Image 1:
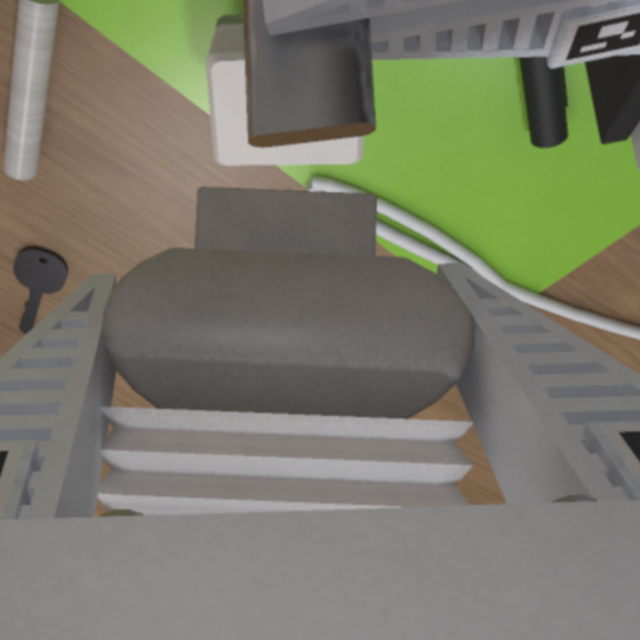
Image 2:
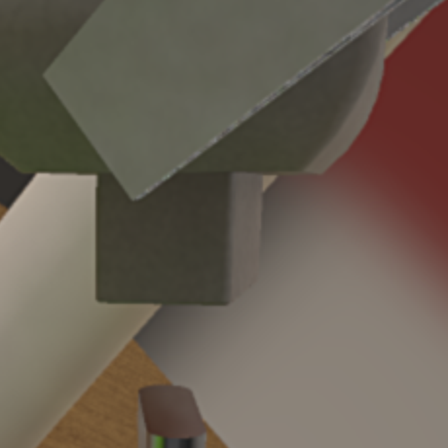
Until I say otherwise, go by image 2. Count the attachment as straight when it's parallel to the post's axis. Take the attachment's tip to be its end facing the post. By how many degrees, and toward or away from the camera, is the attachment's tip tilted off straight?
4 degrees, toward the camera.
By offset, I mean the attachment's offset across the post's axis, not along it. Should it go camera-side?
Yes.
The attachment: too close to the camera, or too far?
Too far
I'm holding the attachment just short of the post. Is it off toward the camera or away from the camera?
It's off away from the camera.
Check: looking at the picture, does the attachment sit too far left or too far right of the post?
Too far right
